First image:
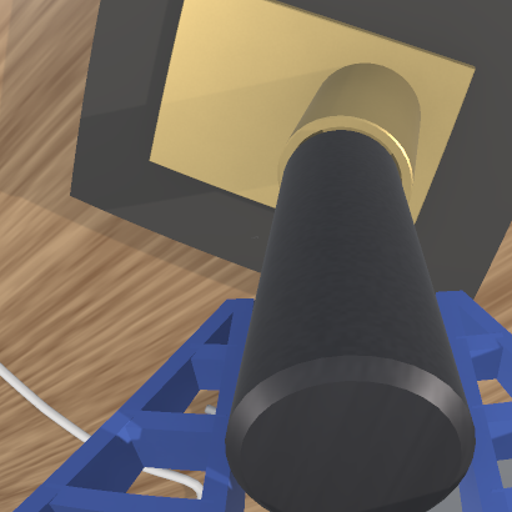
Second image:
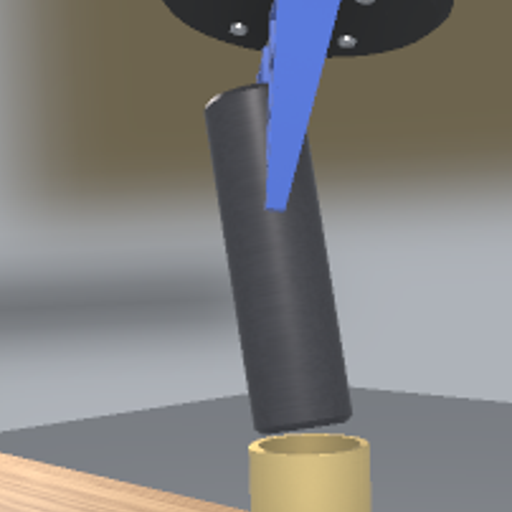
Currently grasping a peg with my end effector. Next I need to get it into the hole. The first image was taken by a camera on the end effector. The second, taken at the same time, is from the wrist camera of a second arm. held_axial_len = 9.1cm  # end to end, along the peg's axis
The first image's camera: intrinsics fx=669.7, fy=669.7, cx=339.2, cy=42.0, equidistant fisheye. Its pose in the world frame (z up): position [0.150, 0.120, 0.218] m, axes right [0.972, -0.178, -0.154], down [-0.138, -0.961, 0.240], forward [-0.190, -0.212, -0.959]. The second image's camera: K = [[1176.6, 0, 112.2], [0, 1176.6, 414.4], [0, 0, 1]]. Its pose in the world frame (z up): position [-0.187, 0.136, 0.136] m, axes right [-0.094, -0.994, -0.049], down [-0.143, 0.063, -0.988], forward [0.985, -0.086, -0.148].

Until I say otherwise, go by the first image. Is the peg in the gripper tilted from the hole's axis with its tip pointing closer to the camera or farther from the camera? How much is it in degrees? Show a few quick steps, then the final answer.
Tip at [340, 184]
50 mm back along its center line: [344, 287]
If it were straight, that would be at [293, 316]
The difference has a component of 39.5 px closer to the camera
At about 4.88 px/mm, that's 39.5 / 4.88 = 8.1 mm
Its back end leans asin(8.1 / 50) = 9° that way, so its tip points farther from the camera
Final answer: 9° farther

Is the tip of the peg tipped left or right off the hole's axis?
left

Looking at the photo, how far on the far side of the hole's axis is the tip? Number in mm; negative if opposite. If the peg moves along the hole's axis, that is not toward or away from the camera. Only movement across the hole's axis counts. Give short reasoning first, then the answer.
The first image: tip at [340, 184], hole at [344, 180]
The second image: tip at [304, 428], hole at [308, 443]
Let g be the gap along the axis, d the offset away from the first image's camera, and s the offset to the right in the first image
s ≈ -0.4 mm
In the first image it looks 1.0 mm out along the axis: 0.46 g + 0.89 d = 1.0
In the second image it looks 4.1 mm out along the axis: 0.98 g - 0.04 d + 0.17 s = 4.1
Solving: g = 4.2 mm, d = -1.1 mm
Final answer: -1.1
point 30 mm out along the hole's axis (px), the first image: [321, 246]
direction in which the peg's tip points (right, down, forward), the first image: [-0.01, -0.12, 0.99]
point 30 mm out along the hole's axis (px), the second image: [305, 332]
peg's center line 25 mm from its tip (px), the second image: [289, 336]
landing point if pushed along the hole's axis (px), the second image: [304, 444]
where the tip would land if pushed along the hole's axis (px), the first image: [343, 176]
